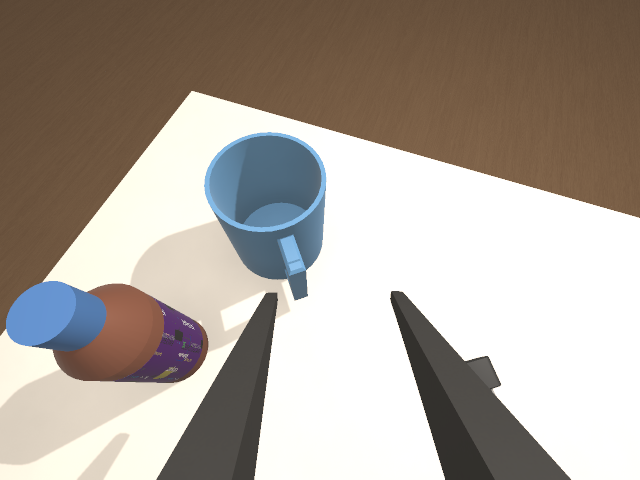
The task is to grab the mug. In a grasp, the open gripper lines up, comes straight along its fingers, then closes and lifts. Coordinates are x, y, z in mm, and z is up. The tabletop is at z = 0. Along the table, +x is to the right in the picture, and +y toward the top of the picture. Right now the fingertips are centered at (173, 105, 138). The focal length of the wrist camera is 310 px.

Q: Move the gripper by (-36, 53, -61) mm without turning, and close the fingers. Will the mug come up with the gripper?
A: Yes

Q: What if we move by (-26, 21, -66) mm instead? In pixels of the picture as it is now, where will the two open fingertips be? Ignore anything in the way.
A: (251, 291) and (329, 290)

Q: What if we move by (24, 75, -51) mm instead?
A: (323, 213) and (397, 213)

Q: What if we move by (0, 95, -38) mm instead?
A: (290, 180) and (365, 180)

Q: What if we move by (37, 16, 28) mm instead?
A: (361, 240) and (489, 239)

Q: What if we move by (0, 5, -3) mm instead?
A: (278, 287) and (388, 286)

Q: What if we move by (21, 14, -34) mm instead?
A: (319, 288) and (410, 288)

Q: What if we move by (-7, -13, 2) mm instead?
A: (260, 323) and (380, 322)

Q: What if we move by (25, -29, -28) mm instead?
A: (328, 366) and (432, 364)
